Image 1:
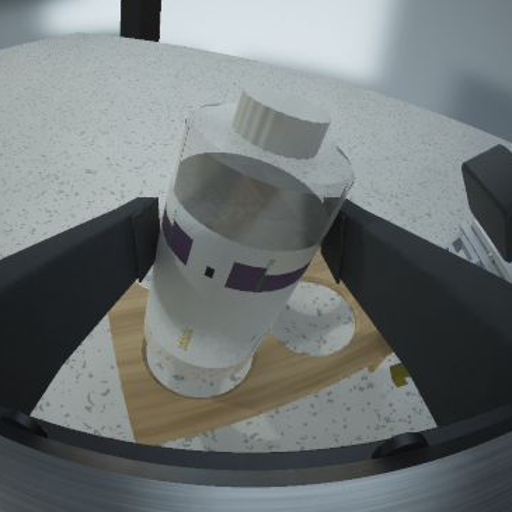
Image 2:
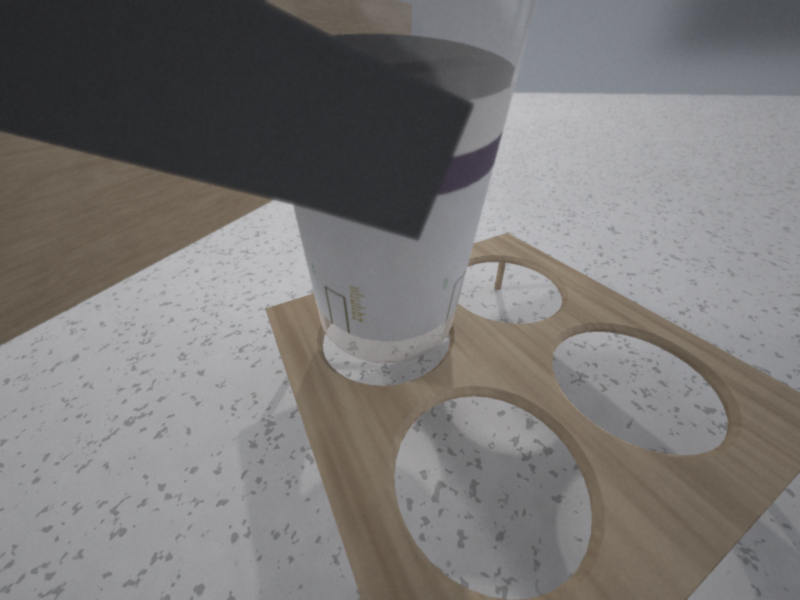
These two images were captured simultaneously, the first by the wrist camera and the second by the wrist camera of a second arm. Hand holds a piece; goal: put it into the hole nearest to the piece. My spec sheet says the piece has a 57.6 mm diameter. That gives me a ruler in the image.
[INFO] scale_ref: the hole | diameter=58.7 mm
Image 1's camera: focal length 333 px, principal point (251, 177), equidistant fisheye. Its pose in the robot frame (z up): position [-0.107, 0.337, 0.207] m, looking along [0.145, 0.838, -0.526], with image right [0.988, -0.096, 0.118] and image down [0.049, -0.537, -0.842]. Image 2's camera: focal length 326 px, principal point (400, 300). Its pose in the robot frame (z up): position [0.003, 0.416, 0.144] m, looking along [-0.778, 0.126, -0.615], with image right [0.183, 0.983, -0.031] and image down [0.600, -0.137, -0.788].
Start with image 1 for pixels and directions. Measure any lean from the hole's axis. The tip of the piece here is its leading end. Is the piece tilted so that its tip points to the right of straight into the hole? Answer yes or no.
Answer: no
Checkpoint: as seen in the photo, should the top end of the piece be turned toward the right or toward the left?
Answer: left
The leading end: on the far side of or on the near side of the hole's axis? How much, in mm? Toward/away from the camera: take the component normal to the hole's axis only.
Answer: Far side, 1.4 mm
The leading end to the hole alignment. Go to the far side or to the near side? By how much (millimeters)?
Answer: Near side, 1.4 mm
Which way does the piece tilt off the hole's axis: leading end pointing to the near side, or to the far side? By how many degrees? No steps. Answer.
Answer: Near side, 2°
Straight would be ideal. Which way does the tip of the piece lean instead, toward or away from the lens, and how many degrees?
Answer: Toward the lens, 2°
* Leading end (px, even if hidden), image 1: (199, 333)
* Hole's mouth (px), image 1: (199, 347)
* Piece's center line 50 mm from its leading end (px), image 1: (224, 269)
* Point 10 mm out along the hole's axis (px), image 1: (199, 338)
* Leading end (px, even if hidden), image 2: (387, 308)
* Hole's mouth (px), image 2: (386, 330)
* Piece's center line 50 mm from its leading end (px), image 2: (388, 208)
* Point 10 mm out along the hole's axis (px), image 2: (384, 313)
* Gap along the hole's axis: 13.2 mm
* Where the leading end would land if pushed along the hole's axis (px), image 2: (388, 330)
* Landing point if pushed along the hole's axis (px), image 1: (199, 345)
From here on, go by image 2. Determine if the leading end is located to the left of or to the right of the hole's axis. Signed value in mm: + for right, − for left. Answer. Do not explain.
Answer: 1.4
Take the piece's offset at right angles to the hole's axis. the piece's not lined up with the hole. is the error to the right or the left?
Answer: to the right
